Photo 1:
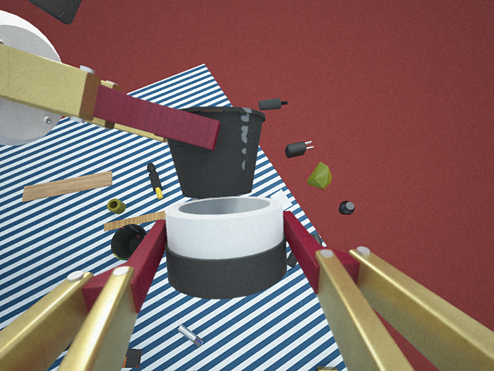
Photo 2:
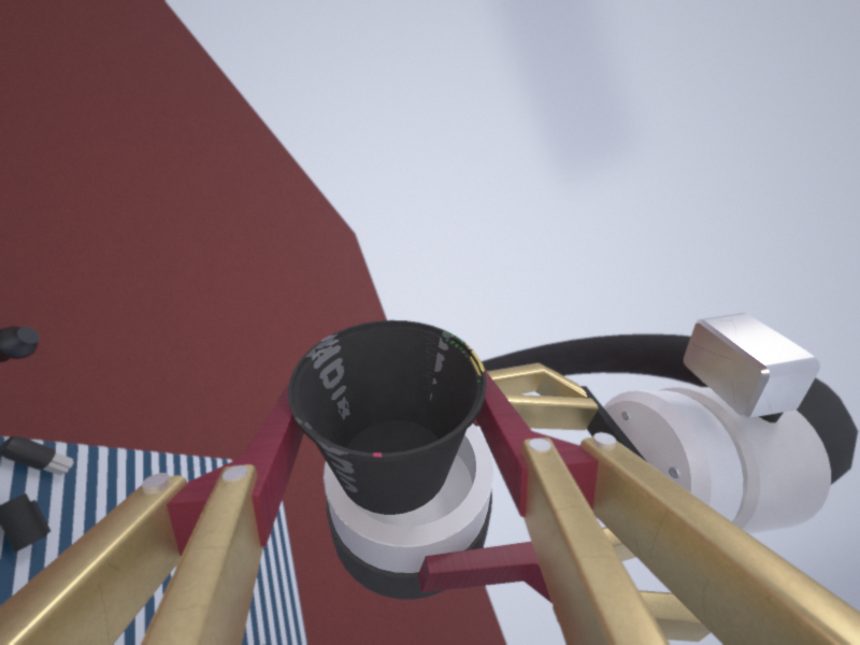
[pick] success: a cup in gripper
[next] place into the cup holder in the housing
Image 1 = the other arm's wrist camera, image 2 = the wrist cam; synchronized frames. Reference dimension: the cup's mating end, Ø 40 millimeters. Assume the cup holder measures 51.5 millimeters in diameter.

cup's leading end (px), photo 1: x=217, y=193
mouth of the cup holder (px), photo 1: x=225, y=204
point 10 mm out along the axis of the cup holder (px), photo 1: x=224, y=187
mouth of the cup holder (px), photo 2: x=409, y=460
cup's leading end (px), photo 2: x=394, y=462
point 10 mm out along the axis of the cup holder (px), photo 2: x=409, y=443
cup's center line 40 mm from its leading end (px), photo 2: x=389, y=381
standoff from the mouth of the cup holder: 6.1 mm
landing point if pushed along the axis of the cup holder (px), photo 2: x=394, y=472
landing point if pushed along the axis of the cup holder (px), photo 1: x=218, y=203
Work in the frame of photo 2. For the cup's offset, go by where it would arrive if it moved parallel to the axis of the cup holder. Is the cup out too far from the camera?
No
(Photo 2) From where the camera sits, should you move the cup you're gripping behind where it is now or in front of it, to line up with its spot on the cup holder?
Behind
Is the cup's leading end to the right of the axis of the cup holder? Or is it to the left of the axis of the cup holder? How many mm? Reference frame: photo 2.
left, 5.7 mm
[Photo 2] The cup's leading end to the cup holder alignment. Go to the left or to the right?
right
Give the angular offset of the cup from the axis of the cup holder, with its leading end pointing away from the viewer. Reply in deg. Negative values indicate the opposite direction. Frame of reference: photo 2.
0
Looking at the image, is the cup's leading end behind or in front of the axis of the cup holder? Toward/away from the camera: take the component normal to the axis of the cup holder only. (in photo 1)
behind
